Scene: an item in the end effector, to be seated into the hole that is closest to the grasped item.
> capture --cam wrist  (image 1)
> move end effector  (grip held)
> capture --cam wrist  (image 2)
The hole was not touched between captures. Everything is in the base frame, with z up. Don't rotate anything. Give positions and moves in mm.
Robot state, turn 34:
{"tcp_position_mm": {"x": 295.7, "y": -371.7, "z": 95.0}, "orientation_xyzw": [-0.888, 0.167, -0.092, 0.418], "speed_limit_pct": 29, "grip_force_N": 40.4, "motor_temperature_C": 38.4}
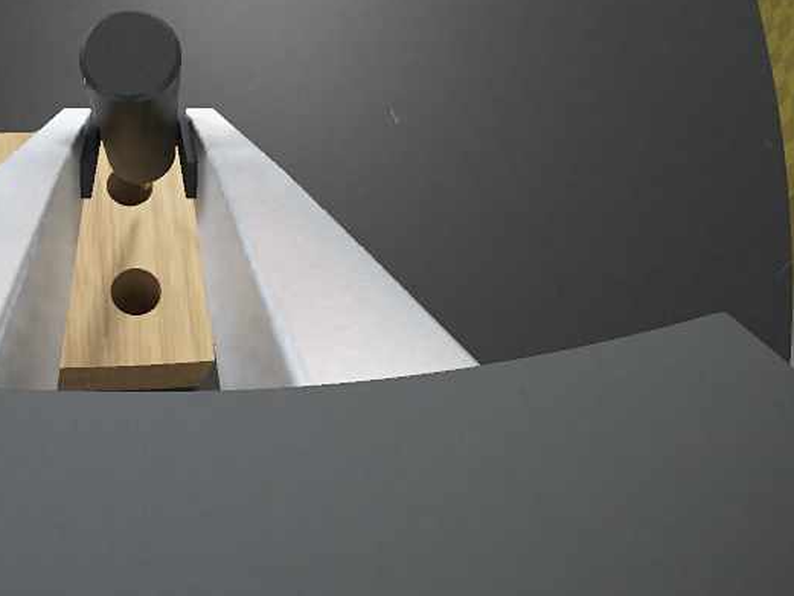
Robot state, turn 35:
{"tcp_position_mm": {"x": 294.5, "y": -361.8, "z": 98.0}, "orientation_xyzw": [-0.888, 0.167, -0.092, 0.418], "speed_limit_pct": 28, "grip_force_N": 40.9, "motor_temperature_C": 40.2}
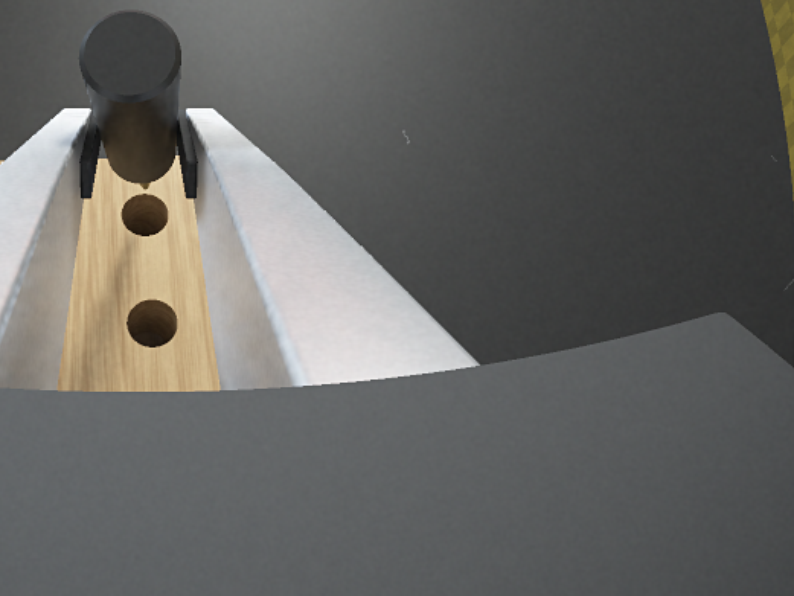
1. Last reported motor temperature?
40.2 C
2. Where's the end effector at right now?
{"x": 294.5, "y": -361.8, "z": 98.0}
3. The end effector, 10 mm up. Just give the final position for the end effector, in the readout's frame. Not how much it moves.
{"x": 294.5, "y": -361.8, "z": 108.0}
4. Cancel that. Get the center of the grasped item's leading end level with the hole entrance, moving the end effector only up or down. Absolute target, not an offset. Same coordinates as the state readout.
{"x": 294.5, "y": -361.8, "z": 88.5}
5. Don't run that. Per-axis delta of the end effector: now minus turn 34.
{"x": -1.2, "y": 9.9, "z": 3.0}
